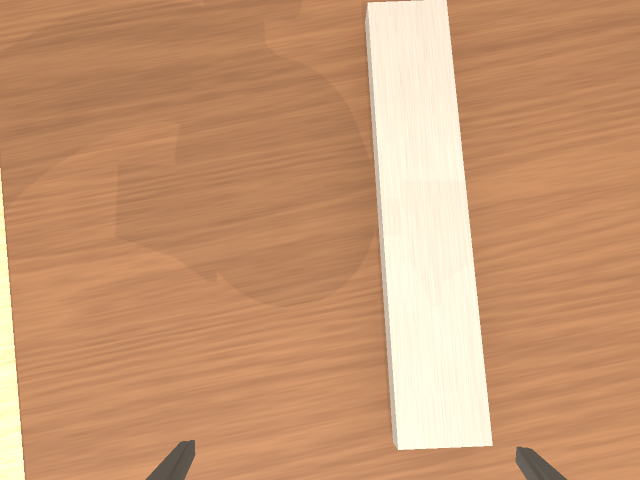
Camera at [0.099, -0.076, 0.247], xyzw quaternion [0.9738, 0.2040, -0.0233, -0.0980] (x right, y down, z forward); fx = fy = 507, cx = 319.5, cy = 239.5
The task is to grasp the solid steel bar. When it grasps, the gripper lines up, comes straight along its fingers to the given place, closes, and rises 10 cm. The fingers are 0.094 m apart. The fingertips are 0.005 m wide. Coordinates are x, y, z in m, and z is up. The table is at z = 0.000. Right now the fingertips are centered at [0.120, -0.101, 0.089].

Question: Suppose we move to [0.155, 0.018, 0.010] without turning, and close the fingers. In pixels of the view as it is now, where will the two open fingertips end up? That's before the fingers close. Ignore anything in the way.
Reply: [409, 207] and [604, 210]

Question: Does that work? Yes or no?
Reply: No
